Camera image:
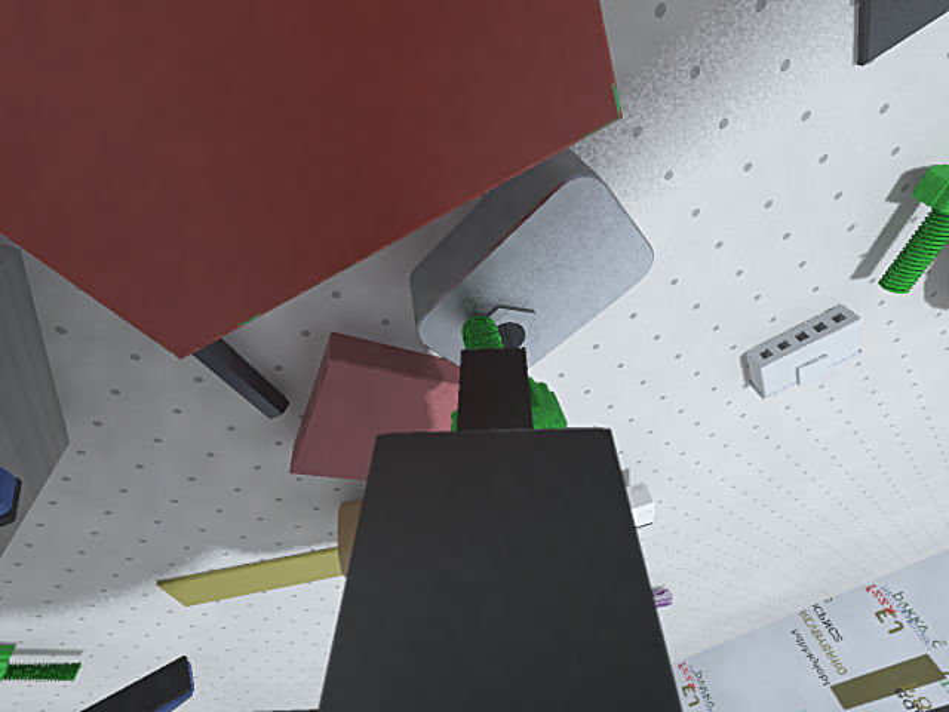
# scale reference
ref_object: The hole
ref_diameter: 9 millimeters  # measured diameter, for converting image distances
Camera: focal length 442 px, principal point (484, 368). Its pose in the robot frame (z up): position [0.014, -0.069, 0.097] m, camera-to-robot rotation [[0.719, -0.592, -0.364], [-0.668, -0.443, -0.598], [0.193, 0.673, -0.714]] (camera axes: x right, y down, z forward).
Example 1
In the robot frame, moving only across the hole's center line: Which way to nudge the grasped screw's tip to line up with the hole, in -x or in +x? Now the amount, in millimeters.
+x, 1.9 mm
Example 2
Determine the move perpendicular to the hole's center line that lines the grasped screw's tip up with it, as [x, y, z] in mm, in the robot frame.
[1.9, -7.6, 0.0]
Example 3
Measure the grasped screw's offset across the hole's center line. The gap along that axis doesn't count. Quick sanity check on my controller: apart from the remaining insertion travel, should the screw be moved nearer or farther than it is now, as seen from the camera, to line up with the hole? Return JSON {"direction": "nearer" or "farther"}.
{"direction": "farther"}
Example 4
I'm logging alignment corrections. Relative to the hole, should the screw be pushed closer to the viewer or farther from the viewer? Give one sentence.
It should be pushed farther from the viewer.
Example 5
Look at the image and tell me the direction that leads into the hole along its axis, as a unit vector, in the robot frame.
[0.00, 0.00, -1.00]
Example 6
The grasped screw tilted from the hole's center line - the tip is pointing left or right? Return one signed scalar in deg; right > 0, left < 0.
0
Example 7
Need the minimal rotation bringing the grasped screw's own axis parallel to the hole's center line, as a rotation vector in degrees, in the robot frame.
[1, -1, 0]
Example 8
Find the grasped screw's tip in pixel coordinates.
(478, 329)
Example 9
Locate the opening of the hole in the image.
(506, 338)
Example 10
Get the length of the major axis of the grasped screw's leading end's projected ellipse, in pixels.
35 px
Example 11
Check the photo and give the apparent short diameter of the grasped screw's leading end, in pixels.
28 px
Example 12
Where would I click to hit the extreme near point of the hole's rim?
(502, 323)
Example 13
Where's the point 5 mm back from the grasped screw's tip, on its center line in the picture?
(483, 344)
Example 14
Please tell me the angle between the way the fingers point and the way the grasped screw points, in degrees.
11°
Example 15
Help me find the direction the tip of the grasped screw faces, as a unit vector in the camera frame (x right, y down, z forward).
[-0.19, -0.66, 0.73]
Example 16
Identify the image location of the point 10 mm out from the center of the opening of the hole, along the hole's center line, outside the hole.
(517, 367)
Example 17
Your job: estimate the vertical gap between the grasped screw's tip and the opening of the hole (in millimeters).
1.1 mm
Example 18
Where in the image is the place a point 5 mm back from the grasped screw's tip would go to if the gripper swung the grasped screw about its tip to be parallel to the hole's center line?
(483, 344)
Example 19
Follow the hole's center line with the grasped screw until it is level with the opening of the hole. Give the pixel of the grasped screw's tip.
(478, 326)
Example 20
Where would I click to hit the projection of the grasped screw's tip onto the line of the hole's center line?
(507, 341)
